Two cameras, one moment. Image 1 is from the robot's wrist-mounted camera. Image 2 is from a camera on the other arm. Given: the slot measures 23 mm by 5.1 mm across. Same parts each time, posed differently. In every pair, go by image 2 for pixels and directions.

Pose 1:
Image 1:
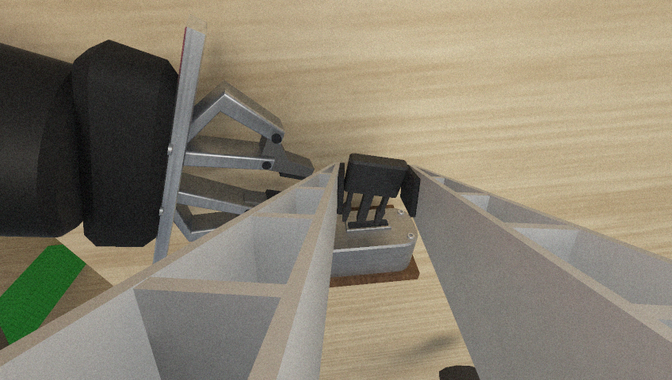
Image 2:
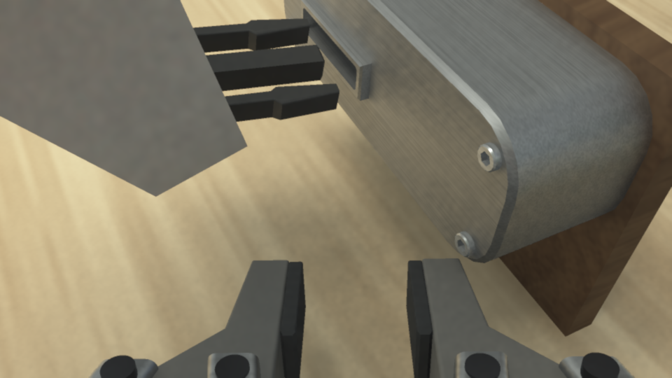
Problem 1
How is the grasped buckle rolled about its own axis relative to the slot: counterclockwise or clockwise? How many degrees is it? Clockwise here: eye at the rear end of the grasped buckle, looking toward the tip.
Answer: Clockwise, 8°
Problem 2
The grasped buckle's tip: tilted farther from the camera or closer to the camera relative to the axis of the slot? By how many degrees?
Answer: Closer, 4°
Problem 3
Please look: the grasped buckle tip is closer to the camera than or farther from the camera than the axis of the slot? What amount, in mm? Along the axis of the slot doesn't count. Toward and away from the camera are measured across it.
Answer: Closer, 4.2 mm
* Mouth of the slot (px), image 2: (328, 47)

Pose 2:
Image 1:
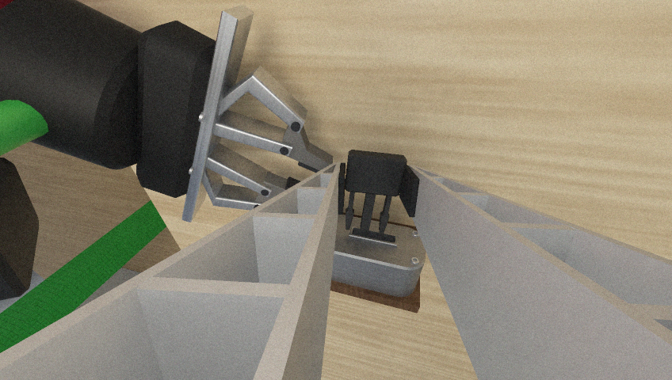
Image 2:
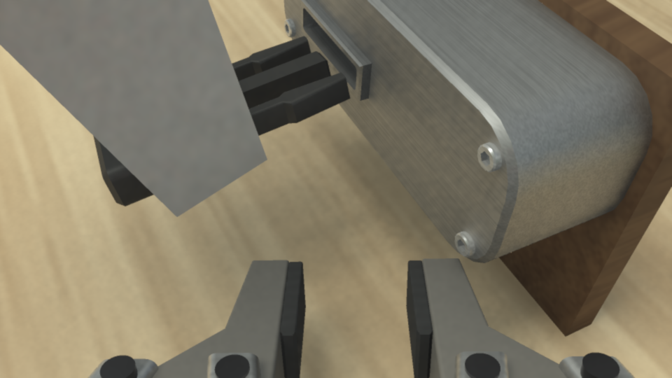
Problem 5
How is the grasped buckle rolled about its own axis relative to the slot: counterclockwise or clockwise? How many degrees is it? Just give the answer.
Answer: Counterclockwise, 11°
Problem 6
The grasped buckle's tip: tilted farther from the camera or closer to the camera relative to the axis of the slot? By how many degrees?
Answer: Closer, 7°
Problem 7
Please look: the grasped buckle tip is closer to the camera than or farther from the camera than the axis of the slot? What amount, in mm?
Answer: Closer, 4.2 mm
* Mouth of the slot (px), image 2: (328, 47)
